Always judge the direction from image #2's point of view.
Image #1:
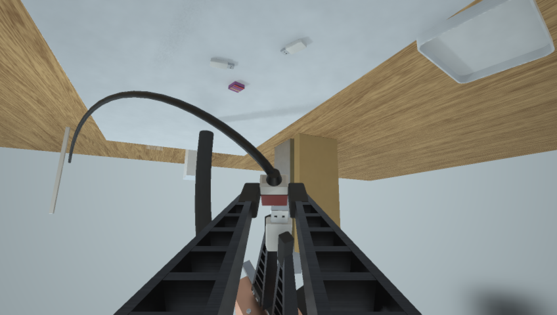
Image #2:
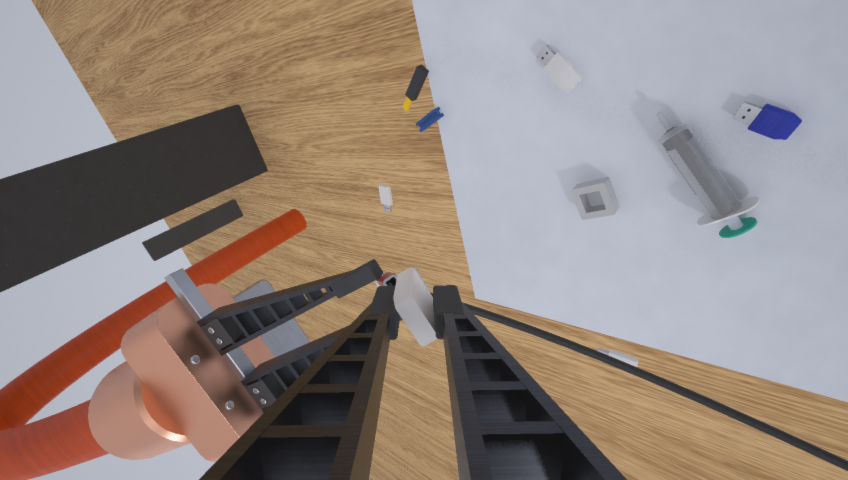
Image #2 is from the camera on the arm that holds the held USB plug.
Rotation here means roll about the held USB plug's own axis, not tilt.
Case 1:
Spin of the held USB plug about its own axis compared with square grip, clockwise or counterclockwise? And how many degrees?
31 degrees counterclockwise
